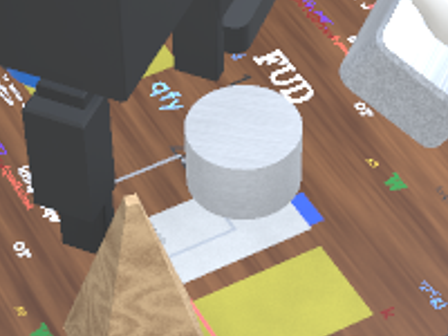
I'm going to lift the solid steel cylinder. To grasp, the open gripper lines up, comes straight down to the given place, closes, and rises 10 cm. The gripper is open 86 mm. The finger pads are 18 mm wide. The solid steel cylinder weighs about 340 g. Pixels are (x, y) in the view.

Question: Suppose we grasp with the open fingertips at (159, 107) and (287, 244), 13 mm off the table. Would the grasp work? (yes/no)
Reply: yes
